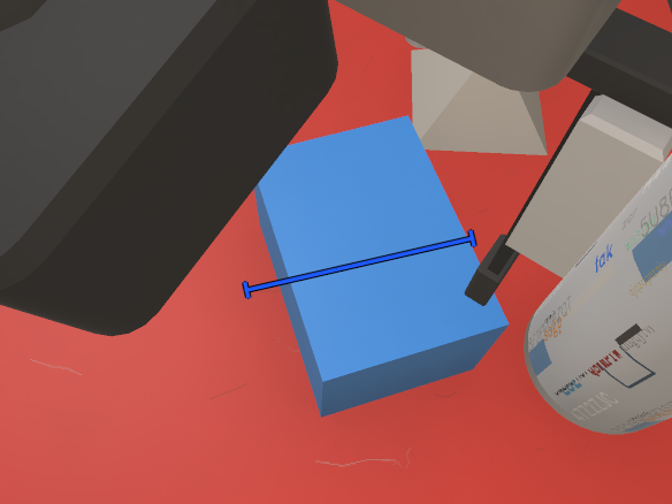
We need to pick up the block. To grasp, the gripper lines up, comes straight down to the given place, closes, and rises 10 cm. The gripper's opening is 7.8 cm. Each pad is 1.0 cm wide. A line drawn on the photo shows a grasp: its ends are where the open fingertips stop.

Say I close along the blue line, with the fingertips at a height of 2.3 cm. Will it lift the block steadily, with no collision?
Yes.
